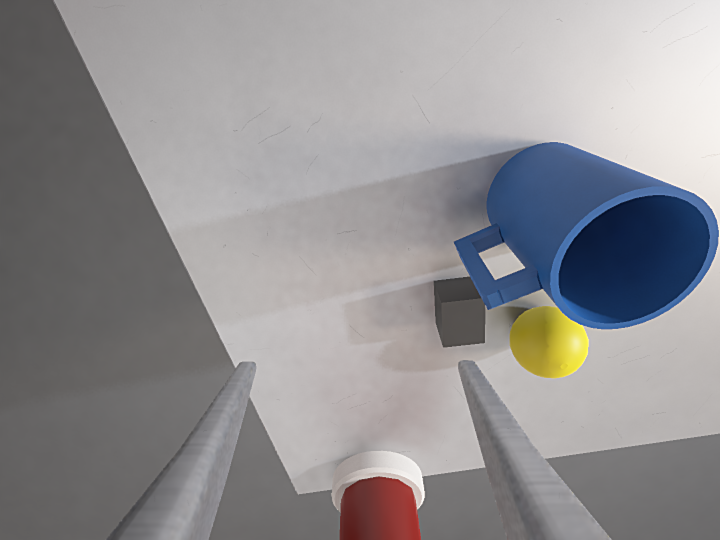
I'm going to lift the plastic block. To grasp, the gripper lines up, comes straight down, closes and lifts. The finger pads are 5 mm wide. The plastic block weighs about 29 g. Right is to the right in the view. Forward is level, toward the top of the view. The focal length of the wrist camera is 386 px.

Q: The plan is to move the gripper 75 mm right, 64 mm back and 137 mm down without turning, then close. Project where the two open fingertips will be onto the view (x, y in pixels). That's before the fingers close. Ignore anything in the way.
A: [418, 300] and [507, 299]

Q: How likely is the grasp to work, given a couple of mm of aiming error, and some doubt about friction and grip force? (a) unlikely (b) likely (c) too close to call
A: b
